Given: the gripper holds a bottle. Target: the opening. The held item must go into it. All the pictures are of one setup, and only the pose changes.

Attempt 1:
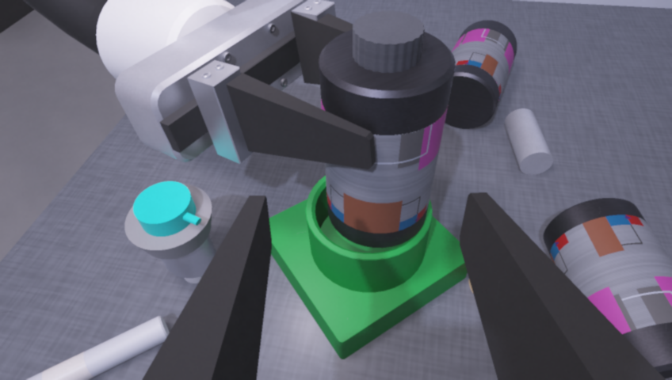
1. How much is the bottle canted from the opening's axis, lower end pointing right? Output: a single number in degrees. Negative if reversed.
-0.5
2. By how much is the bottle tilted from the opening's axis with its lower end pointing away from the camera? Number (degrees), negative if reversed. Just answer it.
-1.0
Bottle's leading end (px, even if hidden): (376, 210)
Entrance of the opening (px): (368, 206)
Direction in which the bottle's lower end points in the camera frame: [0.03, 0.68, 0.73]

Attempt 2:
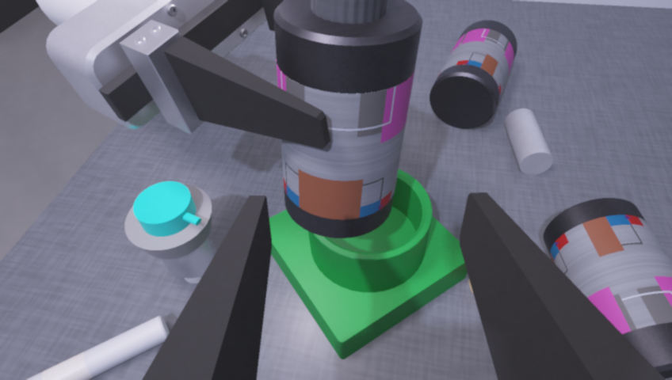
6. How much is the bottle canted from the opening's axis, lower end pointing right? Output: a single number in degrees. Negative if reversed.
-4.0
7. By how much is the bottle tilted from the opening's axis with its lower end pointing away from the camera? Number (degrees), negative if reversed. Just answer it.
-6.2
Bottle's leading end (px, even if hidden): (338, 201)
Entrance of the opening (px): (368, 206)
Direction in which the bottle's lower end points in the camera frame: [-0.04, 0.75, 0.66]

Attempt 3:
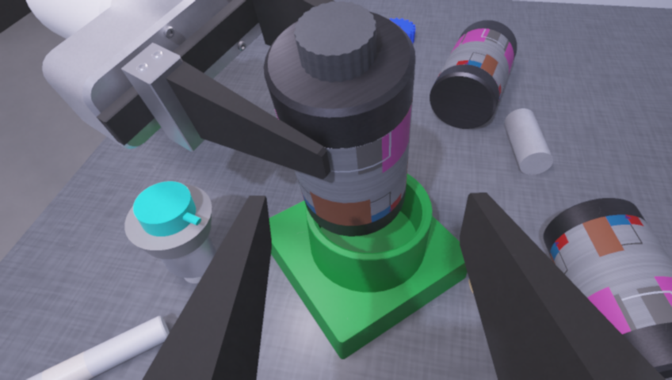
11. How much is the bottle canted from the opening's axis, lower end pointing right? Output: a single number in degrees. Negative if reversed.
+3.0
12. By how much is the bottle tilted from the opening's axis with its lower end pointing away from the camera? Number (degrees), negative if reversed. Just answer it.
+11.2
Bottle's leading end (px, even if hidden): (354, 192)
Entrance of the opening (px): (368, 206)
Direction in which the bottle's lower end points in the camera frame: [0.10, 0.52, 0.85]

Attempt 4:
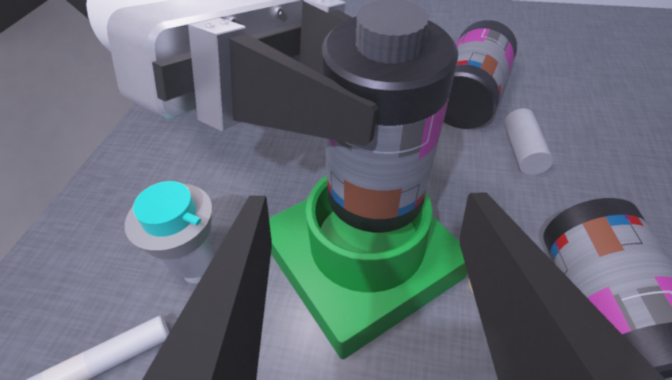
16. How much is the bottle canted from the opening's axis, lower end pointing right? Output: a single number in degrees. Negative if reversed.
-1.8
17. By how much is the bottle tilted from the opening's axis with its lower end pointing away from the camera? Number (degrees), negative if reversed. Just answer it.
+2.4
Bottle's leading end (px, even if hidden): (375, 194)
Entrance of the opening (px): (368, 206)
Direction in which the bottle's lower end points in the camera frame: [0.01, 0.64, 0.77]

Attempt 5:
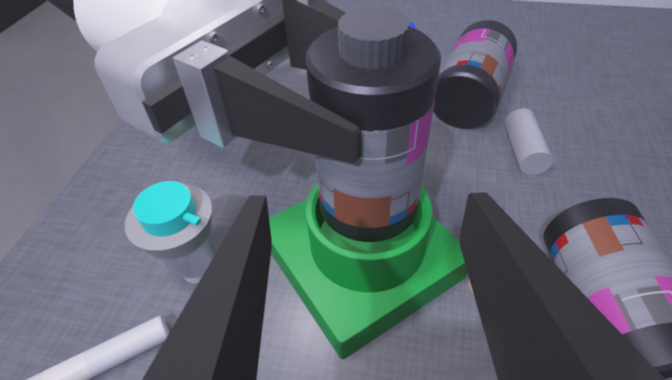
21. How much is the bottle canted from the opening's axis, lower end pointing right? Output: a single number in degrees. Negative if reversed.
0.0
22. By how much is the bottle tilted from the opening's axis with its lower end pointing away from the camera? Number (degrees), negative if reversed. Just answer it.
0.0
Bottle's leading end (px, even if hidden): (368, 204)
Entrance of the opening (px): (368, 206)
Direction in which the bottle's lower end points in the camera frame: [0.04, 0.67, 0.74]

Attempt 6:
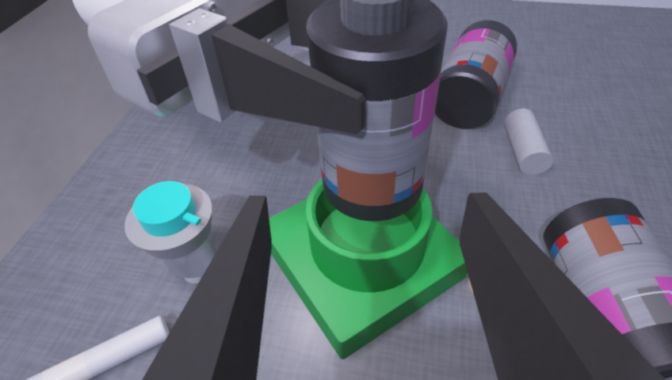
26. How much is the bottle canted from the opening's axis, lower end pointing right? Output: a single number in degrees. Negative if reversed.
+0.5
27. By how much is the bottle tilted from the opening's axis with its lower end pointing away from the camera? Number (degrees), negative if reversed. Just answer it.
+0.9
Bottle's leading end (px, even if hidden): (372, 184)
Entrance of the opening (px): (368, 206)
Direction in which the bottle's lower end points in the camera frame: [0.05, 0.66, 0.75]

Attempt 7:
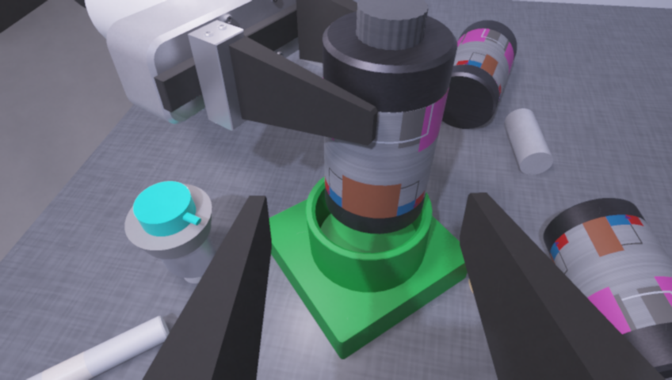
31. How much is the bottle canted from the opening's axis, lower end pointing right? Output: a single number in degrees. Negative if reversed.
-2.3
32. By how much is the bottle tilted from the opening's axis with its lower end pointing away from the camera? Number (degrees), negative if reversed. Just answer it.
-3.0
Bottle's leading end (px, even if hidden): (373, 198)
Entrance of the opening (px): (368, 206)
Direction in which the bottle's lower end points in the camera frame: [-0.01, 0.71, 0.71]
